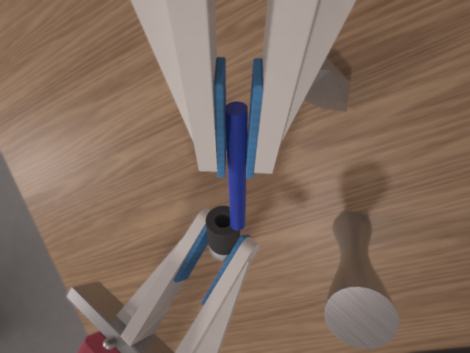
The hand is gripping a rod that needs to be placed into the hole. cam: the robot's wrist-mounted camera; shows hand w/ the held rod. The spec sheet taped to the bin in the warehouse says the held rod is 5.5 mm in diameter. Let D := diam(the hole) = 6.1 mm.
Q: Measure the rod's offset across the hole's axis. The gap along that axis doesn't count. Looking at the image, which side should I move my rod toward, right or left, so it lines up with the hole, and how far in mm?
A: Left, 5 mm
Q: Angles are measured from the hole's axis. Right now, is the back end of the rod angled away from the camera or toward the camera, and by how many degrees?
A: Away from the camera, 3.3 degrees
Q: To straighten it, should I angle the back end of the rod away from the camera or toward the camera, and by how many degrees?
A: Toward the camera, 3.3 degrees
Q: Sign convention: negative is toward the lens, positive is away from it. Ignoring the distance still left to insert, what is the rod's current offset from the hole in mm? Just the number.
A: -3
